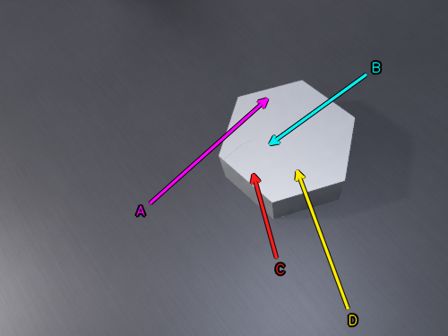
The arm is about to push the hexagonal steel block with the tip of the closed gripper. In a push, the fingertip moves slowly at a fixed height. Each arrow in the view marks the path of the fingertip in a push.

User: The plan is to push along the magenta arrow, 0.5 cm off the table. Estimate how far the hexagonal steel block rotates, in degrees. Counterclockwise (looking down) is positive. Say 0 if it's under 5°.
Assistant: -24
